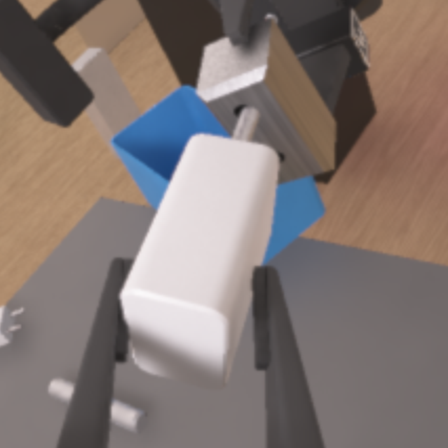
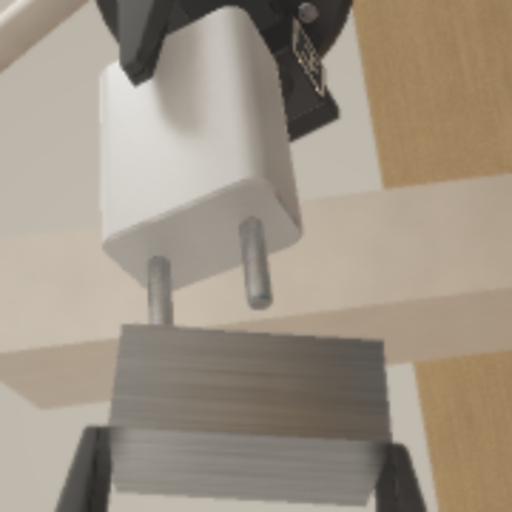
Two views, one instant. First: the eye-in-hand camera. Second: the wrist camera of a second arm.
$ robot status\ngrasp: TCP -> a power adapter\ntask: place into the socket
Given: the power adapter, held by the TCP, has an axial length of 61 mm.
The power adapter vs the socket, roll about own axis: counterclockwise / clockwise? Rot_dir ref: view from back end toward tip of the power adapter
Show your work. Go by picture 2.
Across its tip, its midline runs from [152, 343] to [271, 300]
Matched to the socket, that would run from [142, 325] to [277, 320]
So it's rolled about 31° clockwise
Final answer: Clockwise
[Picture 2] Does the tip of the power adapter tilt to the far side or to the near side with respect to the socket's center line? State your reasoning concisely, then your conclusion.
Tip at [210, 322]
50 mm back along its center line: [191, 111]
If it were straight, that would be at [221, 134]
The difference has a component of 23.3 px to the near side
At about 4.16 px/mm, that's 23.3 / 4.16 = 5.6 mm
Its back end leans asin(5.6 / 50) = 6° that way, so its tip points to the far side
Final answer: Far side
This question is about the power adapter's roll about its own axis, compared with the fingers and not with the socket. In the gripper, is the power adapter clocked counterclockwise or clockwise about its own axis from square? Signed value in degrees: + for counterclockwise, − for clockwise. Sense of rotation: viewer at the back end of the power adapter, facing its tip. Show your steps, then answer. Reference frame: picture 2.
Across its tip, its midline runs from [152, 343] to [271, 300]
Square in the fingers, that would run from [156, 346] to [268, 297]
So it's rolled about 6° counterclockwise
Final answer: 6
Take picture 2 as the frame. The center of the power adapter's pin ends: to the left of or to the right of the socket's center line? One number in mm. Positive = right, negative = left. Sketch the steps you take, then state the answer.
Tip at [210, 322], socket at [238, 355]
Gap along the axis ≈ 6.7 mm
Pushed straight in, it lands at [208, 353]
Its miss has a component of 29.6 px left
Scale that way ≈ 6.03 px/mm
Offset = 29.6 / 6.03 = 4.9 mm
Final answer: -4.9
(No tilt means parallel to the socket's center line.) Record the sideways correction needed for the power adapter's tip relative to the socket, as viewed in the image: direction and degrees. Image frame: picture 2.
Left, 7°
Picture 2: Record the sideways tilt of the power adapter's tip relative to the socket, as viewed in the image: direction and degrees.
Right, 7°
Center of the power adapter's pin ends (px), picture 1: [249, 141]
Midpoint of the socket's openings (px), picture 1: [260, 135]
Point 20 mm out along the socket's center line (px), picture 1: [253, 193]
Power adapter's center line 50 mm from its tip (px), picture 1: [191, 301]
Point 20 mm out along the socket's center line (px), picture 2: [241, 266]
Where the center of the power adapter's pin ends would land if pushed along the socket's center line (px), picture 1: [251, 123]
